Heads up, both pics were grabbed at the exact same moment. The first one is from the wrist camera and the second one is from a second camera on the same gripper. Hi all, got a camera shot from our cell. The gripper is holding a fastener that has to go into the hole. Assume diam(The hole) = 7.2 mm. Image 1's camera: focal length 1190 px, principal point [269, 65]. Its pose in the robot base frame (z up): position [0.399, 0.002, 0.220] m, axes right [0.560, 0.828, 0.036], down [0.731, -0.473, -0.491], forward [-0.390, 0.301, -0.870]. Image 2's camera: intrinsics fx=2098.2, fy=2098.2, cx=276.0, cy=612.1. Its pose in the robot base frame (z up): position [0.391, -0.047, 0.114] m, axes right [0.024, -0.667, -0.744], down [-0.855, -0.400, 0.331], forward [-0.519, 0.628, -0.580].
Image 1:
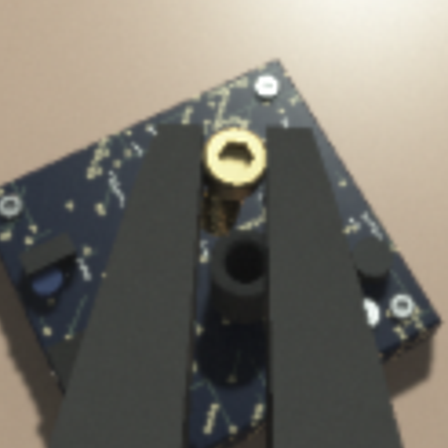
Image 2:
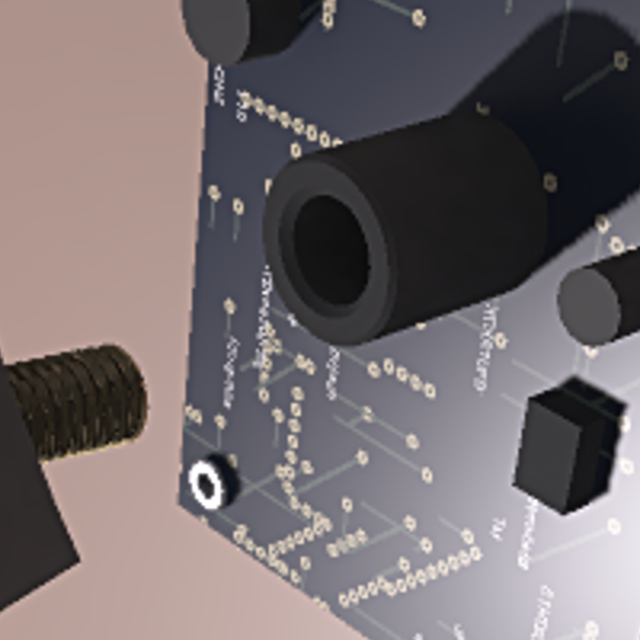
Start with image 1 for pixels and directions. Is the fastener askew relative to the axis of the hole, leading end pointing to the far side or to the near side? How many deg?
0 degrees
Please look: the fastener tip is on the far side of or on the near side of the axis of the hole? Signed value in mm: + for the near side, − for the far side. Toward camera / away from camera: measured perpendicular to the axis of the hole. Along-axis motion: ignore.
0.1
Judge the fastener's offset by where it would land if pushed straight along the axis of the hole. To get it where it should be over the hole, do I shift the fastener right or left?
right
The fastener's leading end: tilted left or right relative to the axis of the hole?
Left
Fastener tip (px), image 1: [217, 219]
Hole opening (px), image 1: [245, 262]
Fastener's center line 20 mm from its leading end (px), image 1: [233, 166]
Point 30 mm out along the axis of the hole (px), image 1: [249, 192]
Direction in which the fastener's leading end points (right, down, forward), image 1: [-0.15, 0.48, 0.86]
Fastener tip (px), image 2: [121, 393]
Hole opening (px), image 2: [323, 253]
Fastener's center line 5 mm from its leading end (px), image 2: [47, 409]
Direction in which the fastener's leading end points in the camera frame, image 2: [0.80, -0.23, 0.55]
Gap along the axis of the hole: 19.5 mm
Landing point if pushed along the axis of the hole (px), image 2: [365, 310]
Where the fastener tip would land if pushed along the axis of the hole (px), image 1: [217, 262]
